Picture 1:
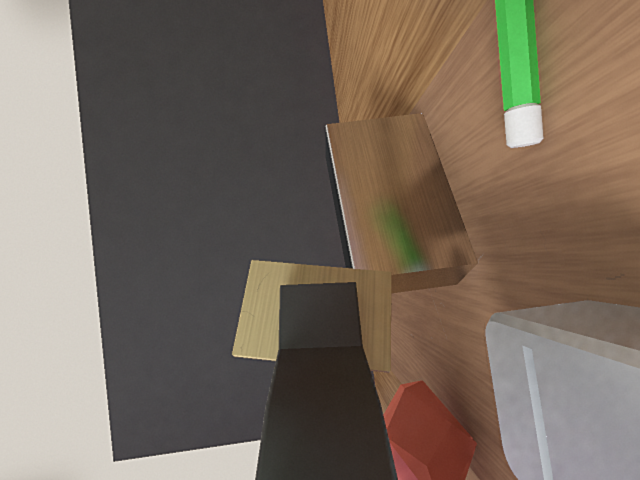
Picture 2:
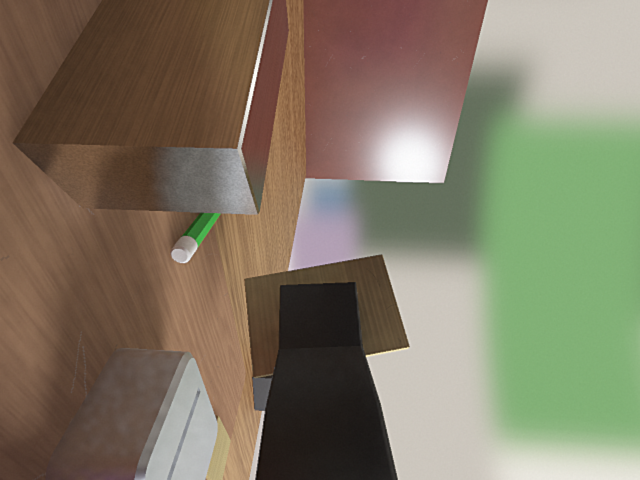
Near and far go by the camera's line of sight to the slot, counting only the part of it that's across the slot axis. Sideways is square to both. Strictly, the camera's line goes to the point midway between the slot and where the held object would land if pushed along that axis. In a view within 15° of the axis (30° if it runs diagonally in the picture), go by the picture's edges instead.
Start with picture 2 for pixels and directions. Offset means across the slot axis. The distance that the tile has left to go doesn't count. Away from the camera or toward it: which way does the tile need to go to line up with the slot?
away
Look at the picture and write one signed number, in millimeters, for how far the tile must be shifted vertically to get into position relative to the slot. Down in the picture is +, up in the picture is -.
+34.3 mm
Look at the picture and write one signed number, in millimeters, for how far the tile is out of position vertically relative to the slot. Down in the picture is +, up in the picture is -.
-34.3 mm
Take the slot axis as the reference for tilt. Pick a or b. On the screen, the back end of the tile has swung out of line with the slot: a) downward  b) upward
b
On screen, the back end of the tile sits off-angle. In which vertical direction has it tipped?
Up
